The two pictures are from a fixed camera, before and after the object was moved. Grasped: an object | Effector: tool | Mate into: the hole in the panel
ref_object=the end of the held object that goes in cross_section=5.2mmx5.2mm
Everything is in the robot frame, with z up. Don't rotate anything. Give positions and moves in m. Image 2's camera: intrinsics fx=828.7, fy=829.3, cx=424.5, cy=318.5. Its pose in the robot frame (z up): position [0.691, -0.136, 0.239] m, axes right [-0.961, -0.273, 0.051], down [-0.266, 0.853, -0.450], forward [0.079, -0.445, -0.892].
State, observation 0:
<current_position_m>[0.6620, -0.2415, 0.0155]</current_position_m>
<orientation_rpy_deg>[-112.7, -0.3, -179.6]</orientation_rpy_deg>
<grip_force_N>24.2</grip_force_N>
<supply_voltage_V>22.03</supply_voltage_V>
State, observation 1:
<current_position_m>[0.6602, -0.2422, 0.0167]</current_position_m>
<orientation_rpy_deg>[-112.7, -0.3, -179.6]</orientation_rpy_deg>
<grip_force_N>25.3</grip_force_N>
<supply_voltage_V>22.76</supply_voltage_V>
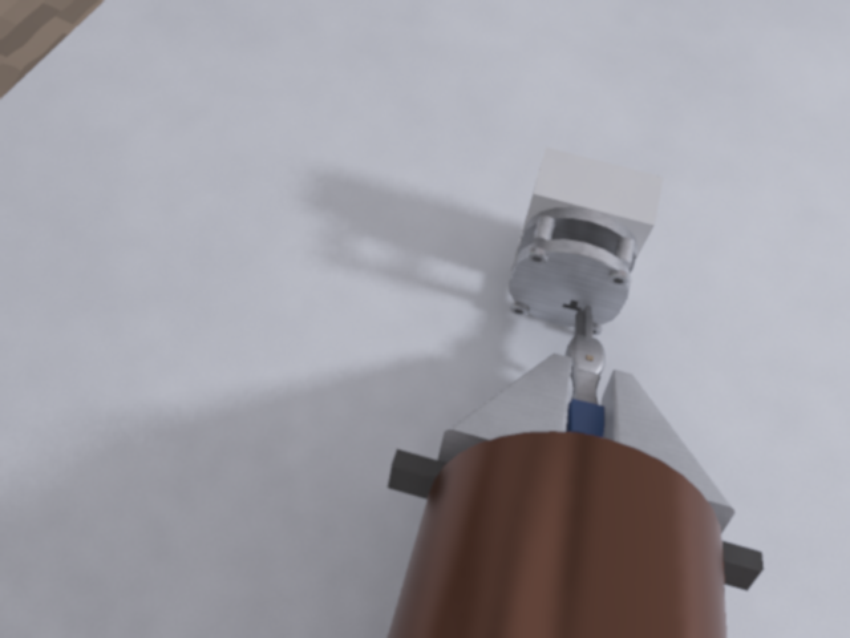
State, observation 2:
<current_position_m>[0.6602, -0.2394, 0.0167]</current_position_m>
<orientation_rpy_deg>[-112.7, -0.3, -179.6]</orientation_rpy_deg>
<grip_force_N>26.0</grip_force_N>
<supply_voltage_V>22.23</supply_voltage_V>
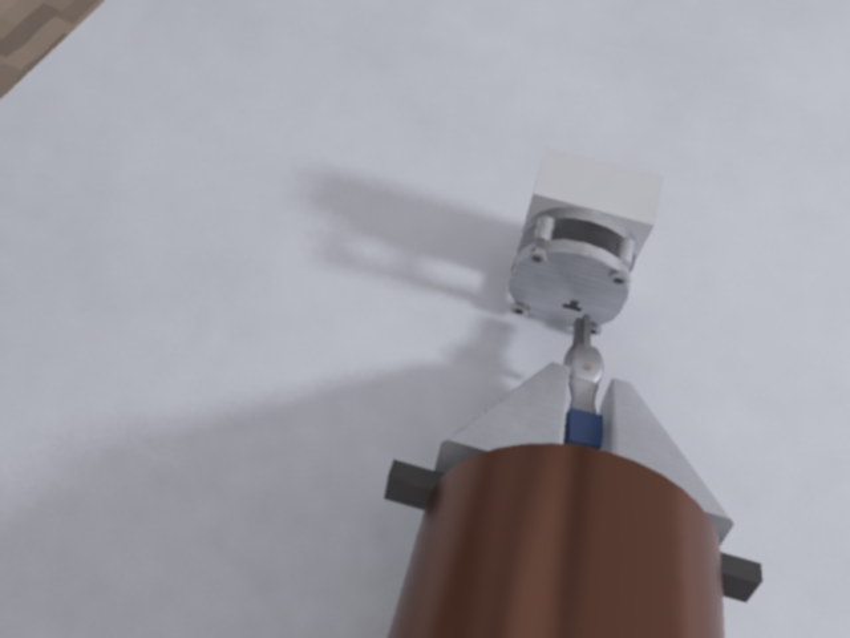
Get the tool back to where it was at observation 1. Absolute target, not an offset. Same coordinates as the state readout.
[0.6602, -0.2422, 0.0167]
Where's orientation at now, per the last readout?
[-112.7, -0.3, -179.6]
